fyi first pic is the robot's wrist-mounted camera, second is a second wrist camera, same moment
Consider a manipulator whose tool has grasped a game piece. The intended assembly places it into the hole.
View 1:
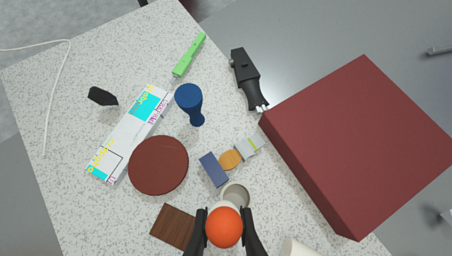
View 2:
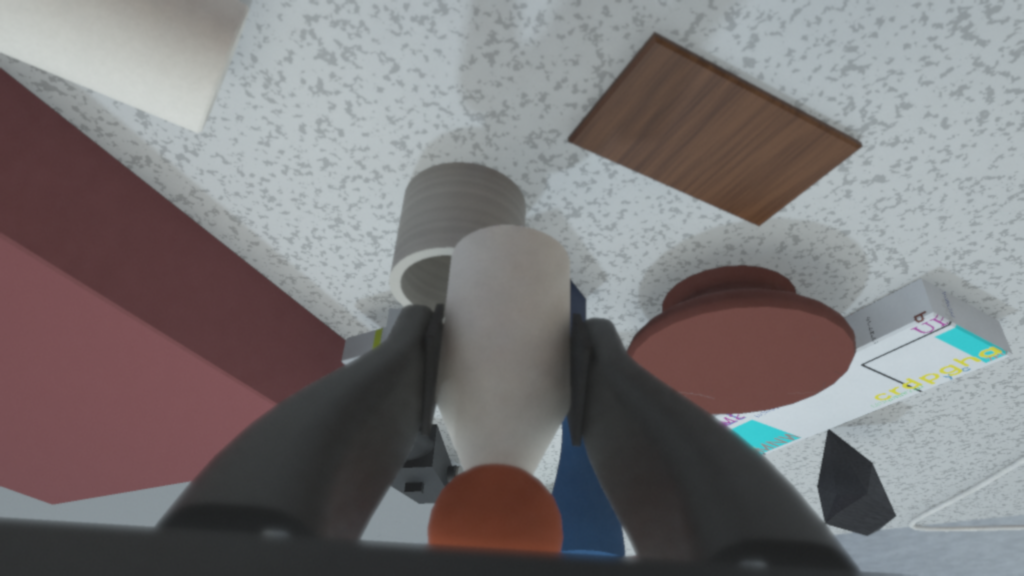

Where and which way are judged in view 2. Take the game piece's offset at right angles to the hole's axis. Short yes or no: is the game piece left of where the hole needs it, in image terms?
No

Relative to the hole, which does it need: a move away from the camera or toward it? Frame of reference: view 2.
away
